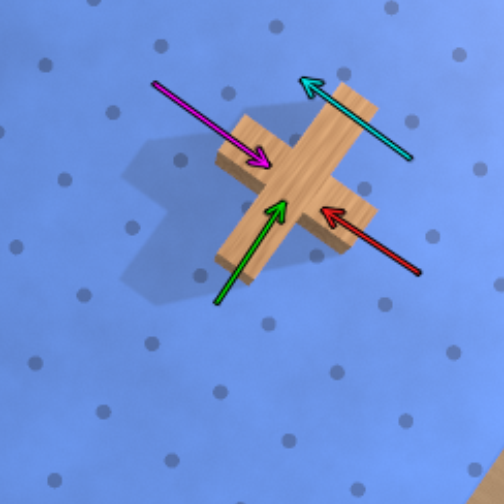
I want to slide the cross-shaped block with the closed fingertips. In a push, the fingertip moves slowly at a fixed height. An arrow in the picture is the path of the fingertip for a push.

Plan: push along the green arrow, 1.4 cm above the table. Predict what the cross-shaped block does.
It slides along with almost no turn.

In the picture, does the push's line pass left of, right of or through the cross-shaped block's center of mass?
Through it

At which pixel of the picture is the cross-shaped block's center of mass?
[294, 186]

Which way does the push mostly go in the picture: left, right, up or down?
up

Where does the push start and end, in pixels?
From [216, 302] to [283, 203]
